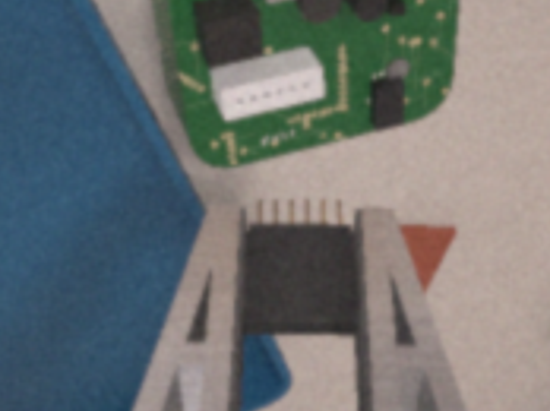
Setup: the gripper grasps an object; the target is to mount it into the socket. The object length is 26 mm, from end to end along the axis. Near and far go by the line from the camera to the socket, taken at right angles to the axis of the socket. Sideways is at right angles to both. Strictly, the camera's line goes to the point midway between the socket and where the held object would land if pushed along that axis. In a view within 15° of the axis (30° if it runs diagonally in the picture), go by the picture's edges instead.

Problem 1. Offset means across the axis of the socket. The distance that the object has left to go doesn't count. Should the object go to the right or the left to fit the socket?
It should go to the right.
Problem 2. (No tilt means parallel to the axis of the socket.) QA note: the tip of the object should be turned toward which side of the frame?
Left
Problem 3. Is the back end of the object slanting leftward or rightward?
It slants leftward.
